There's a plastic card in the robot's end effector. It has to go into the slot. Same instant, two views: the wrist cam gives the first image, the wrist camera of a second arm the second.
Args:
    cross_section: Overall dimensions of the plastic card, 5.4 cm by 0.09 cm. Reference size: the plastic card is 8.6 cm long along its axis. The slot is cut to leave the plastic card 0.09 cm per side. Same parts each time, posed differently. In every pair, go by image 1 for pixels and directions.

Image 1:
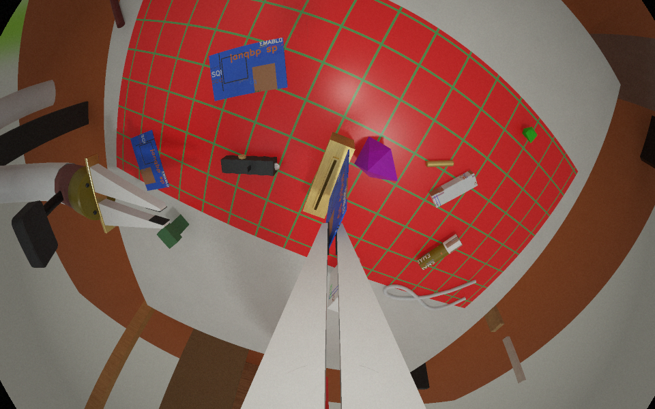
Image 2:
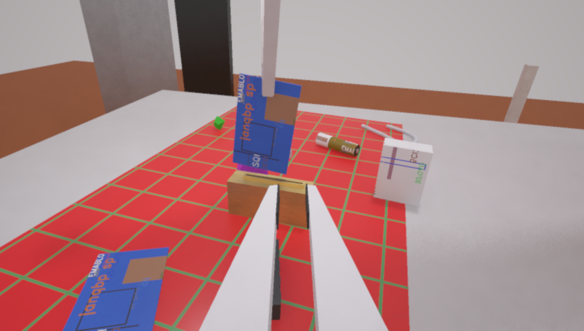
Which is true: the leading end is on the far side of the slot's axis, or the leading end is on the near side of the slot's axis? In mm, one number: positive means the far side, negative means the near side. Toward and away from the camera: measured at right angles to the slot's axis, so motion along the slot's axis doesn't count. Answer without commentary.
-14.7
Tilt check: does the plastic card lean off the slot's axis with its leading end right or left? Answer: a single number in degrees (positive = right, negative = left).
0
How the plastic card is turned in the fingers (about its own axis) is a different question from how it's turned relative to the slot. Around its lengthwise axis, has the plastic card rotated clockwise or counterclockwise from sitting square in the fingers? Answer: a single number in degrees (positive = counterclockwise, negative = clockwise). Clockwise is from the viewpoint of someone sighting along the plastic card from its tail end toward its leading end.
-18
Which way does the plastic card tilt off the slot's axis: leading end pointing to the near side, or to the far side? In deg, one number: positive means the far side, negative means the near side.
-6
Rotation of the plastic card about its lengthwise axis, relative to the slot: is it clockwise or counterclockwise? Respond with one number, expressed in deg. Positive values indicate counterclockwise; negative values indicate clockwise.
+3
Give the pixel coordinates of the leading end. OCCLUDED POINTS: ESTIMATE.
(338, 175)
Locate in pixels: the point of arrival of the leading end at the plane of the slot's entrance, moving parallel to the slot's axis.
(339, 173)
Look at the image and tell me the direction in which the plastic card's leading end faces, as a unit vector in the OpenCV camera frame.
[0.08, -0.59, 0.80]

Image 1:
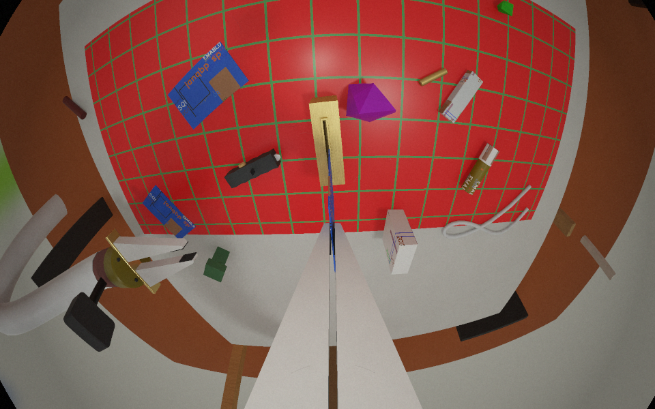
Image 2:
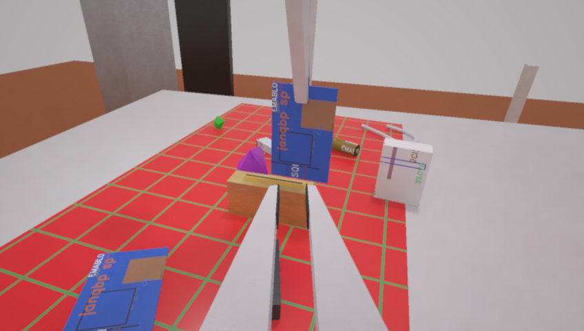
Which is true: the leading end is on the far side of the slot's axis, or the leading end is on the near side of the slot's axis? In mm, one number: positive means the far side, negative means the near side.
+23.7
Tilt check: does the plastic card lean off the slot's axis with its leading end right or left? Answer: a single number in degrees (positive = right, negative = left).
0
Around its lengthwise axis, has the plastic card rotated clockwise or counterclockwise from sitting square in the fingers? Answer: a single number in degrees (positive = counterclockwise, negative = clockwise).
+4
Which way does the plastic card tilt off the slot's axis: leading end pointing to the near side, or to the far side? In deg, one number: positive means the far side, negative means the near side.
0
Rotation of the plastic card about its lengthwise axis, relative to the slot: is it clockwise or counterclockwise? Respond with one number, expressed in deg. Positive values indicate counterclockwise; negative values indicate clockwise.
-2
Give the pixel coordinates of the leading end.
(331, 177)
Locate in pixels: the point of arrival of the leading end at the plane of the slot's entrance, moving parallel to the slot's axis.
(331, 175)
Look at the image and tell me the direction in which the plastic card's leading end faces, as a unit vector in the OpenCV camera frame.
[-0.01, -0.57, 0.82]

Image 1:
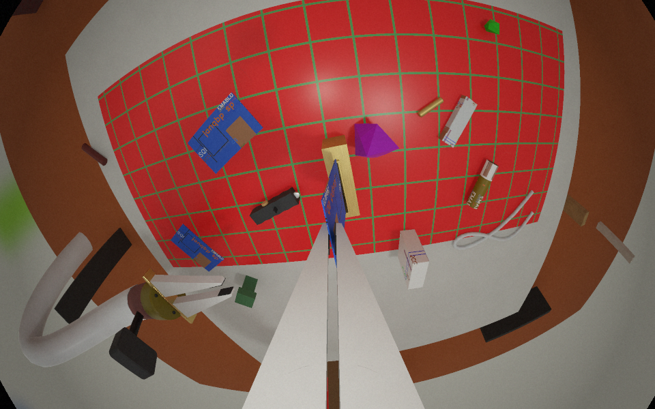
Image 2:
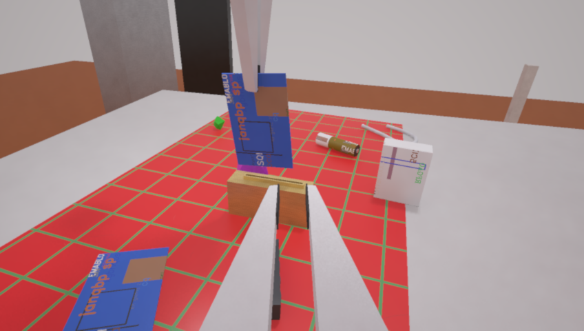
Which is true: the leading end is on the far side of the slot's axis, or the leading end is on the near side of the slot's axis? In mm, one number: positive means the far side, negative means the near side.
-8.4
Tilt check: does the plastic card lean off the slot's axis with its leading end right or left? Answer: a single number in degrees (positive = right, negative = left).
+5
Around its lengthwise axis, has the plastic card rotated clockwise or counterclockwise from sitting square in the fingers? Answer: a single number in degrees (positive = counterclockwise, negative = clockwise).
+10
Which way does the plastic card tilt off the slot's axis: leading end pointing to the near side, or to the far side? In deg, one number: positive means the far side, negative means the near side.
+5
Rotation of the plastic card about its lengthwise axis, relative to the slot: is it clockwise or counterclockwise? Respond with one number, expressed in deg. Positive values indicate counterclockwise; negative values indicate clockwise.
-1
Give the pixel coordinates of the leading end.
(340, 187)
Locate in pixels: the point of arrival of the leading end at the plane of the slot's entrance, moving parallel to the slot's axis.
(340, 181)
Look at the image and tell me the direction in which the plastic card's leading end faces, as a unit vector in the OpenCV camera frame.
[0.10, -0.46, 0.88]
